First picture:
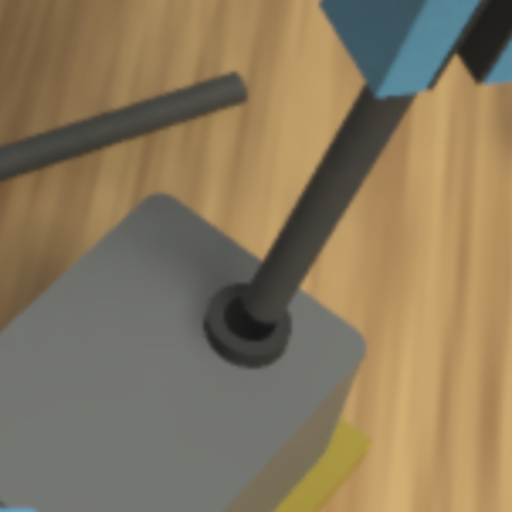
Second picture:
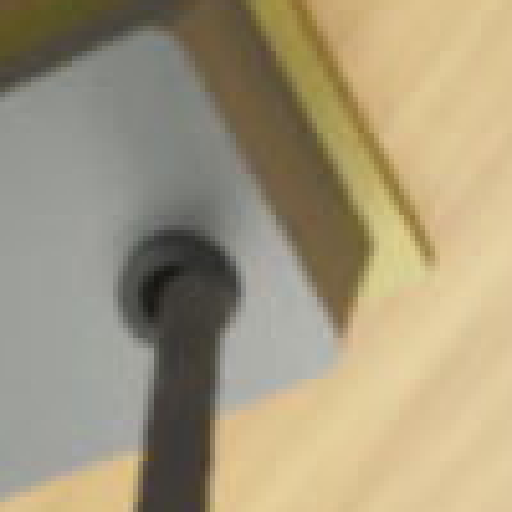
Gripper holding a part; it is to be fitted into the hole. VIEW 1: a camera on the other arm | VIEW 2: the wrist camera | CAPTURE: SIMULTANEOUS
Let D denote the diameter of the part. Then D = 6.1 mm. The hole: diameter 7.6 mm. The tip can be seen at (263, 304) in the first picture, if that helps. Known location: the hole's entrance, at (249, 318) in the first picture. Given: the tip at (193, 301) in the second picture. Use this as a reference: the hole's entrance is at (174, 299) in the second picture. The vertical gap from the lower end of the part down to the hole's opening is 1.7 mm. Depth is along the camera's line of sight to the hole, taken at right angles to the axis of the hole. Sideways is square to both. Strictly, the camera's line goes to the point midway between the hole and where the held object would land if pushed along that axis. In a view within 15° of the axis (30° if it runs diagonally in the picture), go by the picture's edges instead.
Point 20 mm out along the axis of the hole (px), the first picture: (274, 238)
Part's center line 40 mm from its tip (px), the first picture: (366, 129)
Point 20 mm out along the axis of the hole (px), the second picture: (126, 386)
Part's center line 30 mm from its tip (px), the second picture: (177, 452)
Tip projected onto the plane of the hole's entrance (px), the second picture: (196, 294)
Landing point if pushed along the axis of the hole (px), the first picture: (261, 310)
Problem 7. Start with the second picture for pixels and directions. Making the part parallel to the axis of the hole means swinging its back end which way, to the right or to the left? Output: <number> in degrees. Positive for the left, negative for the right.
9
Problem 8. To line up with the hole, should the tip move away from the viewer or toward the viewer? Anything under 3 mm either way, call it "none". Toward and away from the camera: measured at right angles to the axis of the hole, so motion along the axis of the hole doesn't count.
none
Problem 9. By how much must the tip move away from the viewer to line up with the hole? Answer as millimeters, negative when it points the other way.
2
